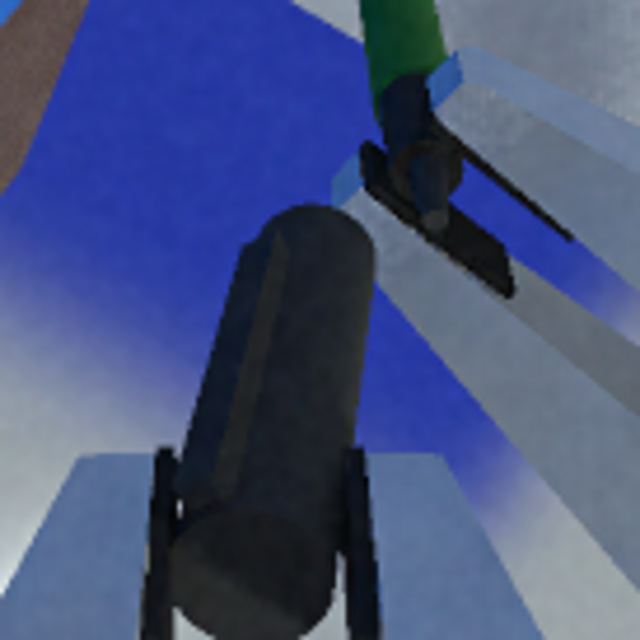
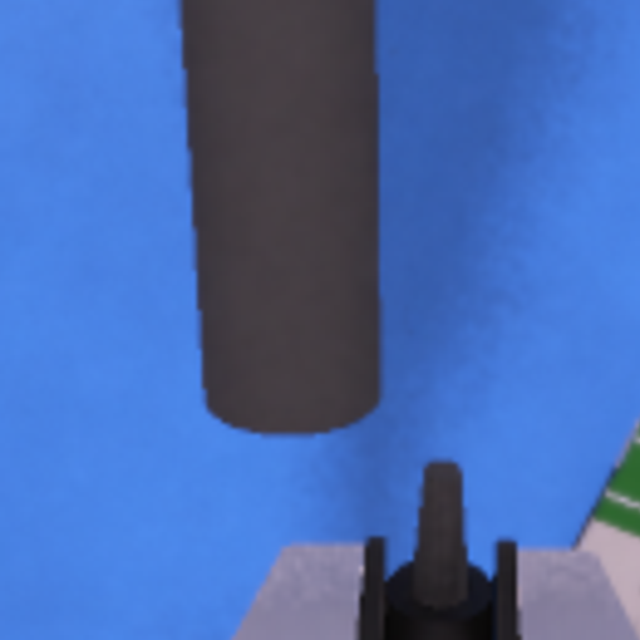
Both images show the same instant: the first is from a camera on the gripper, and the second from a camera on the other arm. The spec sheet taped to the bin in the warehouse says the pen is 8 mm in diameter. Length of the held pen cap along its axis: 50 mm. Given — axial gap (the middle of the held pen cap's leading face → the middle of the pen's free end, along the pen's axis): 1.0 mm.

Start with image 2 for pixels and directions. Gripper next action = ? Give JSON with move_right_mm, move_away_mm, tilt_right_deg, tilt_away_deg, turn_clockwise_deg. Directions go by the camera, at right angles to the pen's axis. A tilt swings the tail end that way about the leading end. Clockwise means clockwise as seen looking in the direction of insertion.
{"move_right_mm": 9.7, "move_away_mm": -6.9, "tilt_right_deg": 0, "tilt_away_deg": -8, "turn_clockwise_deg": 0}
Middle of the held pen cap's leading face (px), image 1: (314, 259)
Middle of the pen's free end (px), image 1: (436, 220)
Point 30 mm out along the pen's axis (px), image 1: (470, 407)
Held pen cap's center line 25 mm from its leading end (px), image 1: (287, 393)
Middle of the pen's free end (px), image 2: (442, 470)
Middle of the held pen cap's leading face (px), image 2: (293, 400)
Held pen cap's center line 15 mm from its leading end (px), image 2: (285, 183)
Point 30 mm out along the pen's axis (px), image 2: (453, 18)
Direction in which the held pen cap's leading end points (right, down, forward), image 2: [-0.02, 0.89, 0.45]
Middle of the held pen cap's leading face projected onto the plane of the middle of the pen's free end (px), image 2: (293, 412)
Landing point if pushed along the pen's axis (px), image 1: (314, 254)

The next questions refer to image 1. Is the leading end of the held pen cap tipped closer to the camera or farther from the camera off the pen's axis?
Farther

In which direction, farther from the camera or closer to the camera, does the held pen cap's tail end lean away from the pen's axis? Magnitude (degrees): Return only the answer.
5 degrees closer
